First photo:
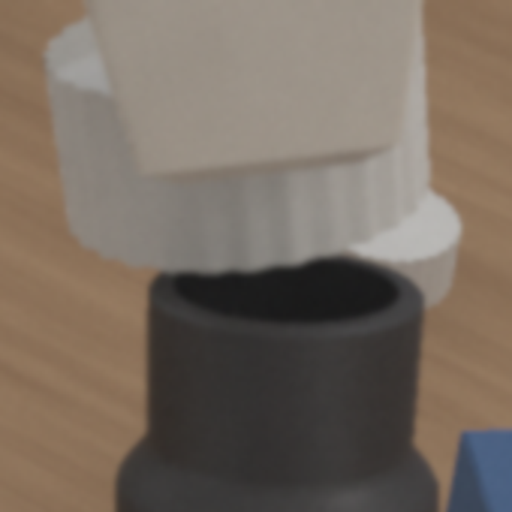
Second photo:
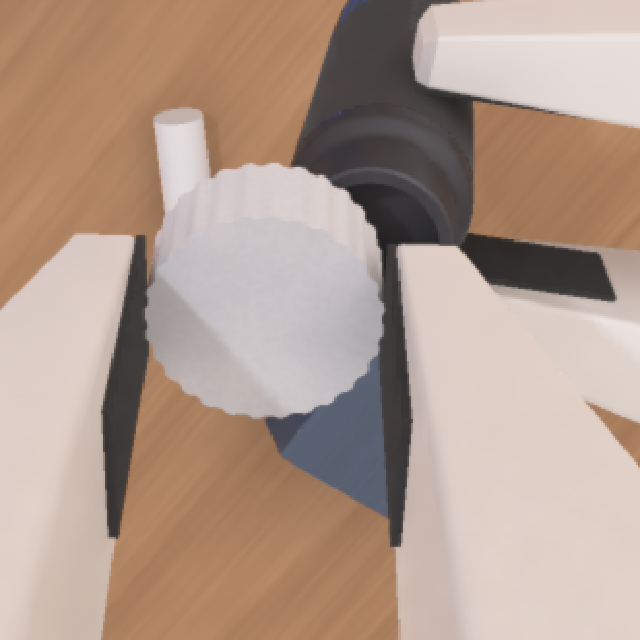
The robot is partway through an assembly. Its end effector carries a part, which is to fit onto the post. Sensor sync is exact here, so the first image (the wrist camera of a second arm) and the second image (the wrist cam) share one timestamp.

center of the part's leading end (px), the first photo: (247, 199)
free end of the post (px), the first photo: (286, 287)
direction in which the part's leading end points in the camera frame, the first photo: [0.11, 0.80, 0.59]
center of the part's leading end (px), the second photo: (266, 265)
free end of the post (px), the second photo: (371, 247)
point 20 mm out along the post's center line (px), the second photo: (360, 320)
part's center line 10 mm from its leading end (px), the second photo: (264, 312)
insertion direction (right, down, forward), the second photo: [0.12, -0.45, 0.88]
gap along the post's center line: 0.0029 m
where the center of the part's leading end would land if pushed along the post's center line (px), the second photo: (269, 255)
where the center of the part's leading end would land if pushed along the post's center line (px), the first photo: (246, 238)
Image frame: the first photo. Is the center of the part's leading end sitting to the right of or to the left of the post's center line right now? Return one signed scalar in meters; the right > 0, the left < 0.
-0.0030
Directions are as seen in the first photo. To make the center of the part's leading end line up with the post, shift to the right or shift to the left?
right
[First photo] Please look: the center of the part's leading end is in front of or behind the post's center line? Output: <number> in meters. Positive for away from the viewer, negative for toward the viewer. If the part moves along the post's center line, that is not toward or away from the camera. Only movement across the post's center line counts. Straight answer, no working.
+0.0115
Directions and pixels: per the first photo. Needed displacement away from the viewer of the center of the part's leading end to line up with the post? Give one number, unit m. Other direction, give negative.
-0.0115
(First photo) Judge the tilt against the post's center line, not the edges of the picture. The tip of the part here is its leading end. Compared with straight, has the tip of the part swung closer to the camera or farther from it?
farther
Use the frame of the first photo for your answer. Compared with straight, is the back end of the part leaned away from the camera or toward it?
Toward the camera
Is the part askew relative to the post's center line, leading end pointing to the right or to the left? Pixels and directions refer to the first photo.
right
